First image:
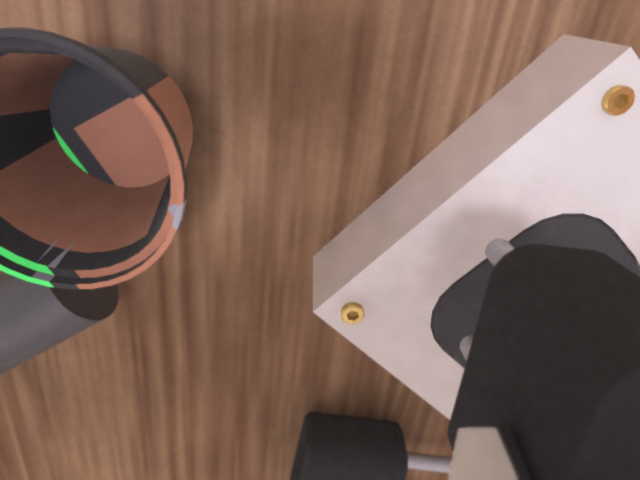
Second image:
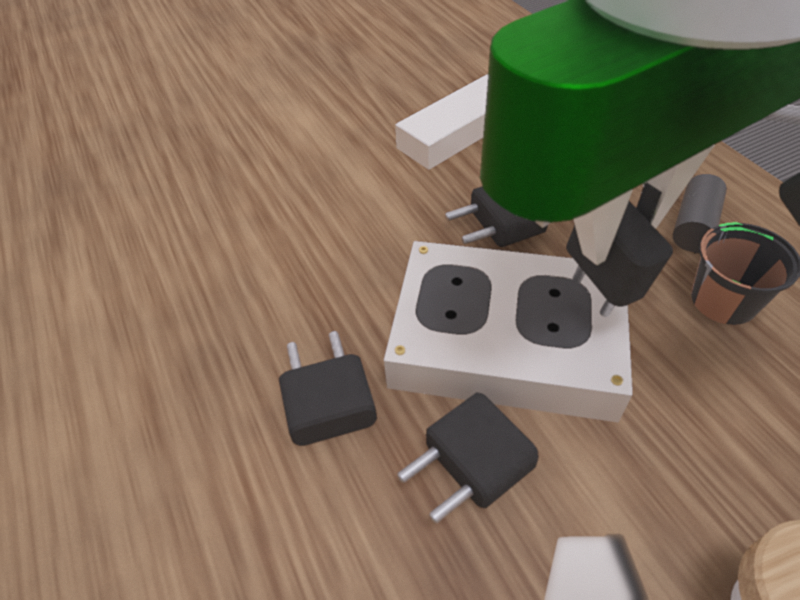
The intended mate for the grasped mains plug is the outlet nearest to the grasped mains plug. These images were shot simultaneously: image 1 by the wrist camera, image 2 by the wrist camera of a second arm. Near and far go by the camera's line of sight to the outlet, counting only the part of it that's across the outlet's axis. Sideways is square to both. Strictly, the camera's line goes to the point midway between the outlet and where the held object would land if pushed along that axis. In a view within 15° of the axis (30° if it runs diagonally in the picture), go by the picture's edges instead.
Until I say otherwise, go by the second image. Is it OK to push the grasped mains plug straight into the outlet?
Not yet. Tilt the grasped mains plug's tail end 6° to the left and 4° further from the camera, pivoting on its tip. Twist it 38° clockwise, as seen from its tail end. Shift the grasped mains plug 1.27 cm to the left and 0.72 cm nearer to the camera. Then push it straight in.
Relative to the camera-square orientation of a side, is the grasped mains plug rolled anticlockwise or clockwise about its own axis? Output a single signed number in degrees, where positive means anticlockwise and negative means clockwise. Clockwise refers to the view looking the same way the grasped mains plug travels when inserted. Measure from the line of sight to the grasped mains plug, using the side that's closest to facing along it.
-32
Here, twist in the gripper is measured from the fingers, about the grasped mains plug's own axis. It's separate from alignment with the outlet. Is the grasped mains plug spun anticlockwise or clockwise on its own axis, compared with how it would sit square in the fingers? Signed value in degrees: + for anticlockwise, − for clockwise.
-7
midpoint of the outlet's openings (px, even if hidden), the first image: x=534, y=305
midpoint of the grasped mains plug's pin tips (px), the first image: x=483, y=298
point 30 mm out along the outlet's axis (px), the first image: x=621, y=432
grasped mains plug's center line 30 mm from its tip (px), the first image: x=565, y=416
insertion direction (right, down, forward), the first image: [-0.01, -0.47, 0.88]
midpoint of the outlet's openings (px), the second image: x=553, y=309
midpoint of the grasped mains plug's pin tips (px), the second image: x=590, y=296
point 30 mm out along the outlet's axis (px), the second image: x=566, y=261
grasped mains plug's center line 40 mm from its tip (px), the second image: x=623, y=234
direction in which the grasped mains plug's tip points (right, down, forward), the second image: [-0.03, 0.55, 0.83]
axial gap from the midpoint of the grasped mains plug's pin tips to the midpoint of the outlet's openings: 0.63 cm
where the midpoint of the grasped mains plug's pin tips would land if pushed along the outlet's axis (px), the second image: x=587, y=305
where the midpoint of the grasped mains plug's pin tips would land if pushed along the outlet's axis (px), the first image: x=472, y=278
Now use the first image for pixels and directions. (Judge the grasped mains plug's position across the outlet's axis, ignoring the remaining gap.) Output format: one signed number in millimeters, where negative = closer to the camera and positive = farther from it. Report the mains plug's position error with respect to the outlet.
-12.8
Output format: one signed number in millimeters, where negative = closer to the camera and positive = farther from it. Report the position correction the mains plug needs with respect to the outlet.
12.8
